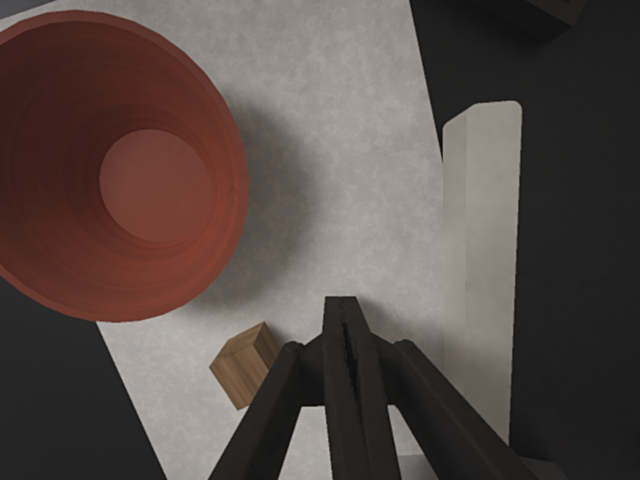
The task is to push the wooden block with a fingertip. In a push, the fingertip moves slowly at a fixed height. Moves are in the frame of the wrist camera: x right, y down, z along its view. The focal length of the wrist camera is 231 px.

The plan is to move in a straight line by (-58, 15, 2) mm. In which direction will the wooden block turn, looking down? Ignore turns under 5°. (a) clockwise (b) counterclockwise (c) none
b
